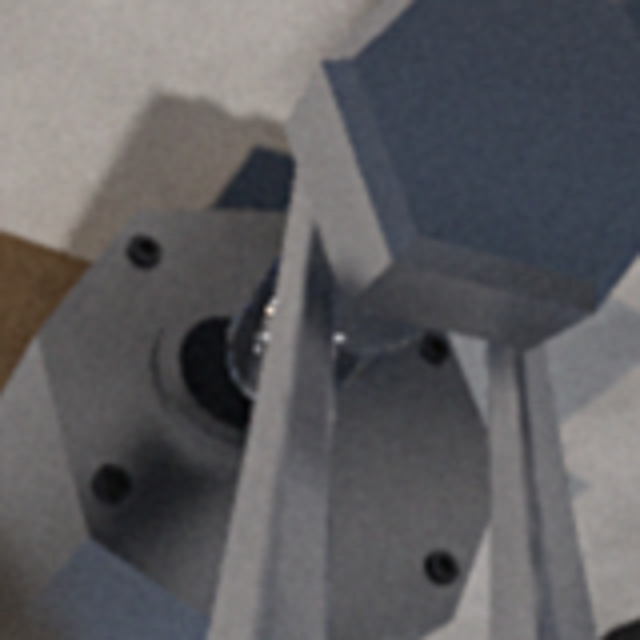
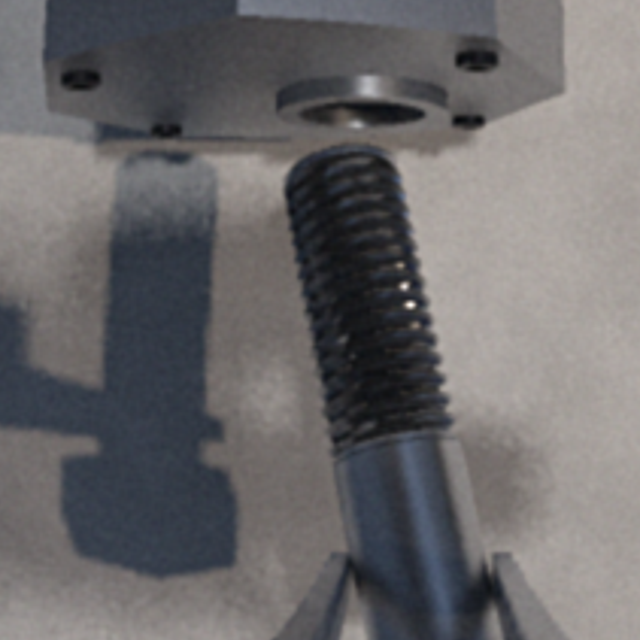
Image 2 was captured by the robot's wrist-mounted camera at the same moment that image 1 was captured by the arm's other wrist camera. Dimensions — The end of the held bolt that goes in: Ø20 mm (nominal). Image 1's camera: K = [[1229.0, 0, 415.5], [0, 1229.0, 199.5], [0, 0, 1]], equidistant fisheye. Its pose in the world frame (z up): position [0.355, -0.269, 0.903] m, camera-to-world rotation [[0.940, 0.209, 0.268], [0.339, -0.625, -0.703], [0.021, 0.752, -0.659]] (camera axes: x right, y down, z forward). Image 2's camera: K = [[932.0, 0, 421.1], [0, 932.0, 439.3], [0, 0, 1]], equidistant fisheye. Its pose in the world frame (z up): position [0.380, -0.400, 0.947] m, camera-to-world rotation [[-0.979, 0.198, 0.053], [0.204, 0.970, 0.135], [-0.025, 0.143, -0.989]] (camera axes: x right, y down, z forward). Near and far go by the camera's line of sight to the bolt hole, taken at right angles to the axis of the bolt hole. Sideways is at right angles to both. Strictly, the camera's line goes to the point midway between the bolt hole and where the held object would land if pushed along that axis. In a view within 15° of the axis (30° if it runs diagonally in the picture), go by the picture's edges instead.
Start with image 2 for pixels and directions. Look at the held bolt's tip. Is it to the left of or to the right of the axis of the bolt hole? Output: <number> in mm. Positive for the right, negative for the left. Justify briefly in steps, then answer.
Tip at (340, 173), bolt hole at (362, 114)
Gap along the axis ≈ 10.1 mm
Pushed straight in, it lands at (340, 114)
Its miss has a component of 21.9 px to the left
Scale that way ≈ 6.03 px/mm
Offset = 21.9 / 6.03 = 3.6 mm
=> -3.6
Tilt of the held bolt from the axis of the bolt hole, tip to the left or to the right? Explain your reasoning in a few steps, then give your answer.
Tip at (340, 173)
50 mm back along its center line: (398, 465)
If it were straight, that would be at (342, 473)
The difference has a component of 54.5 px to the right
At about 6.34 px/mm, that's 54.5 / 6.34 = 8.6 mm
Its tail end leans asin(8.6 / 50) = 10° that way, so its tip points to the left
=> left
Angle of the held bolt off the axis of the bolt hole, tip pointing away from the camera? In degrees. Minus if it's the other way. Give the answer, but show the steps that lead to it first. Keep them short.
If it were straight, the held bolt would be seen about 82° from end-on
It's seen about 60° from end-on
Its tail end leans 82 - 60 = 22° nearer to the camera, so its tip points further from the camera
=> +22
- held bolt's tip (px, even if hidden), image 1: (286, 352)
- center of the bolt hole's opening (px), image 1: (239, 371)
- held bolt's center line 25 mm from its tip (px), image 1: (323, 314)
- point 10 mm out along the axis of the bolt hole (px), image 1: (266, 341)
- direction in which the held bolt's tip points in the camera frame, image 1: [-0.31, 0.32, 0.90]
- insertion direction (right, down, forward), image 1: [-0.52, 0.57, 0.63]
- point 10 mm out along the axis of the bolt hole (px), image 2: (362, 173)
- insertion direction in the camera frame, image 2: [0.00, -0.99, -0.14]
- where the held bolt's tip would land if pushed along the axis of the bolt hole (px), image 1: (258, 381)
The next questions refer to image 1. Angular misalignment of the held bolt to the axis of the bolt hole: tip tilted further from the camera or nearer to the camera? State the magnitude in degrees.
24° further
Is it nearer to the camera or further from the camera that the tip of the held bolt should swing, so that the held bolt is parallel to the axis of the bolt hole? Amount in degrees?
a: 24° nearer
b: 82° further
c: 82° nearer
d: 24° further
a
